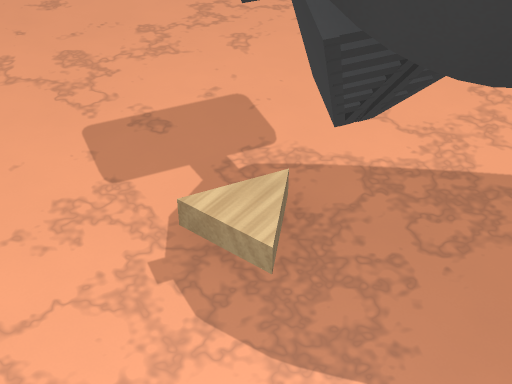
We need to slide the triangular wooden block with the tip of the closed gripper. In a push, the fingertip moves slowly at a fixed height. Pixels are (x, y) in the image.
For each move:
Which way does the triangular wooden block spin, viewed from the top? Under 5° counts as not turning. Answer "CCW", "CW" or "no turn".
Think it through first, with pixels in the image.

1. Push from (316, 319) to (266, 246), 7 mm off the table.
Center of mass: (246, 216)
The line of the push goes through the center of mass.
That leaves almost no lever to turn it.
Answer: no turn
